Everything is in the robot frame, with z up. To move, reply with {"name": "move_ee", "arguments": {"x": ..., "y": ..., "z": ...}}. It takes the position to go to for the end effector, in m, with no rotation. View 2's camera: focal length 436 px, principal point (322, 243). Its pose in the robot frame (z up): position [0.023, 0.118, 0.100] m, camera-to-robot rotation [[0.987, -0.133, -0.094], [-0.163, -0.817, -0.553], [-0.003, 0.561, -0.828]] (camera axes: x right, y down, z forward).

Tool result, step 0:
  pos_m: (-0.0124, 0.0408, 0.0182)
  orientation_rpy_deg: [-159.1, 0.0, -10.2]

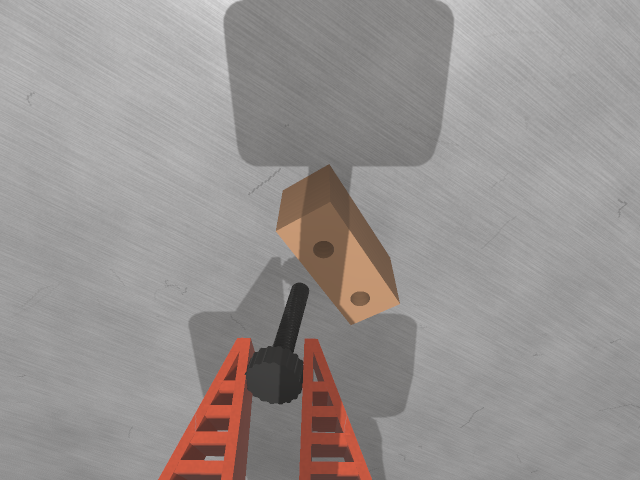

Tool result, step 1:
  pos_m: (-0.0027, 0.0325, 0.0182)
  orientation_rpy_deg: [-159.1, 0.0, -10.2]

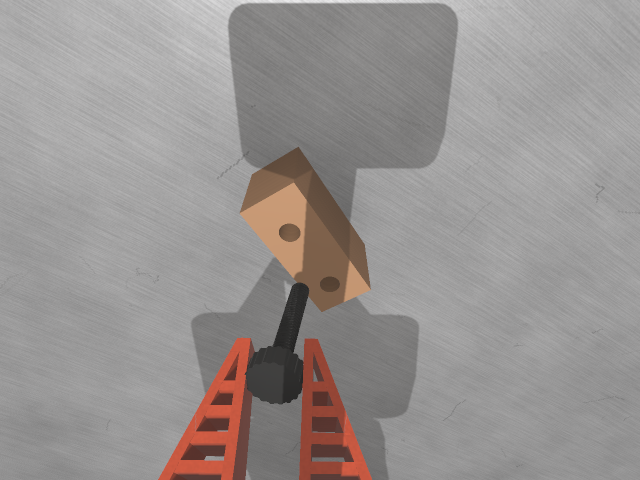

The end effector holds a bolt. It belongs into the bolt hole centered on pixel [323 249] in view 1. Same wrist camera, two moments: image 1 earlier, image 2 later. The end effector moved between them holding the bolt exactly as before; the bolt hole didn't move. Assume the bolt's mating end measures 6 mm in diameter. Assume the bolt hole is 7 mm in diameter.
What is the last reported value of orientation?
[-159.1, 0.0, -10.2]
